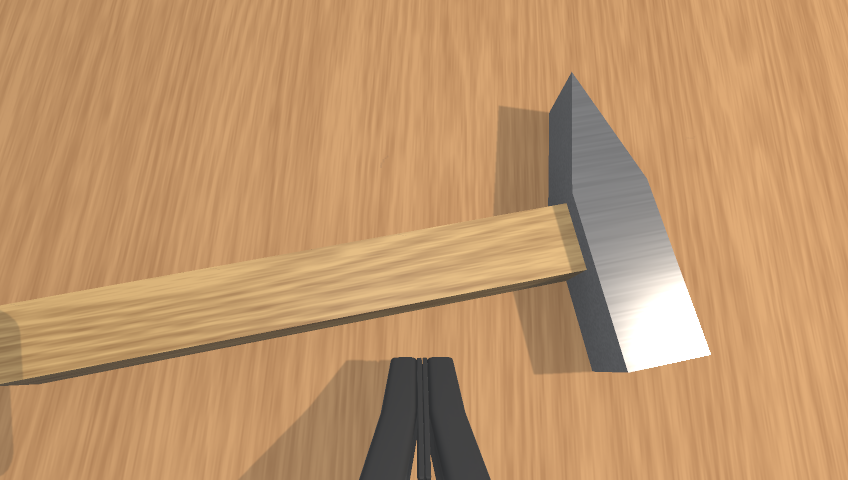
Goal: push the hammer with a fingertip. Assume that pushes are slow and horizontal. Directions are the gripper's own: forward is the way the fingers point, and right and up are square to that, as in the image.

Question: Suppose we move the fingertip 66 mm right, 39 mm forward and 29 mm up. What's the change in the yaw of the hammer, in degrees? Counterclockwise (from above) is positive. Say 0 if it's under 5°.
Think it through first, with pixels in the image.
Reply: The push goes from (421, 374) to (621, 218).
In the image, it goes mostly right.
The center of mass is at (575, 249).
The push's line passes through the center of mass.
Pushing right, through the center of mass, slides it with almost no turn.
Answer: 0

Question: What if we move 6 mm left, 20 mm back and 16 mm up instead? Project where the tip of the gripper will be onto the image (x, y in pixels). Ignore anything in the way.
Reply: (397, 403)
